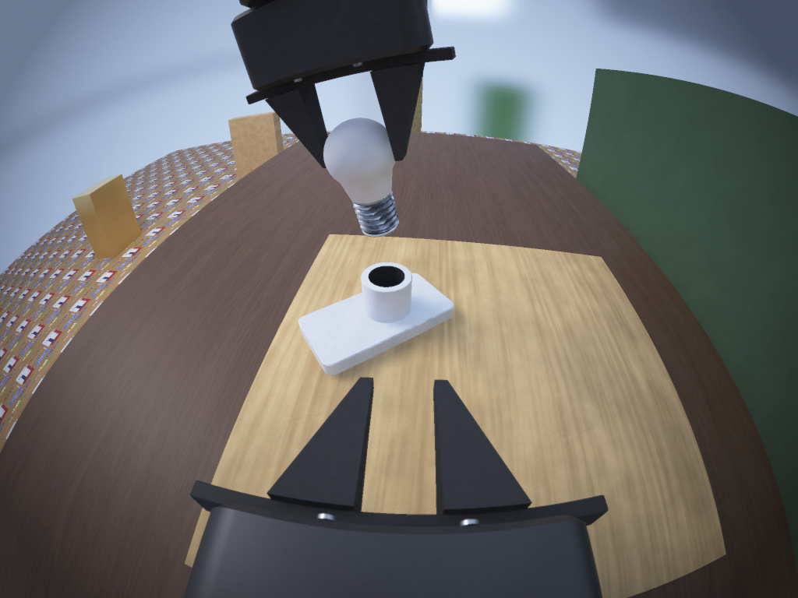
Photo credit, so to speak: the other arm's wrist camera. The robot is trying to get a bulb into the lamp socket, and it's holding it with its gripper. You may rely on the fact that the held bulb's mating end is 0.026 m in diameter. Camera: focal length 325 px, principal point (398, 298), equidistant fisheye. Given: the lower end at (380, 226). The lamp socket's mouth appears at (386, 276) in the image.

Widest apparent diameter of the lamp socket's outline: 37 px
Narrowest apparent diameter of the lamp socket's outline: 21 px
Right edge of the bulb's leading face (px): (397, 223)
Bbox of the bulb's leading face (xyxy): [363, 216, 397, 237]
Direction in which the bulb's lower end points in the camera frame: [0.19, 0.67, 0.71]
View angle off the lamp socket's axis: 54°
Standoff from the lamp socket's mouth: 39.4 mm
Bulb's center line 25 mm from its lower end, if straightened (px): (379, 191)
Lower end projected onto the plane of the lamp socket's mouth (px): (381, 274)
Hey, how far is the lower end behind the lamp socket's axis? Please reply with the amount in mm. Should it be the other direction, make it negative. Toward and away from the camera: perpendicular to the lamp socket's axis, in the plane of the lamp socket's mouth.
+1.5
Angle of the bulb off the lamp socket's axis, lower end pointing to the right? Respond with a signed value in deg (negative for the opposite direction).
+12
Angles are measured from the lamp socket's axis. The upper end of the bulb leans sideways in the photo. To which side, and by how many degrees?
Left, 12°
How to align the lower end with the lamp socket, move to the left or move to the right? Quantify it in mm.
3.5 mm right
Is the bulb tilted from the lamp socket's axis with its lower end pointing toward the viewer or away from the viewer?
Away
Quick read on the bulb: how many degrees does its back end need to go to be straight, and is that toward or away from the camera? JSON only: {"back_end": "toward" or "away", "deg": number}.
{"back_end": "away", "deg": 6}
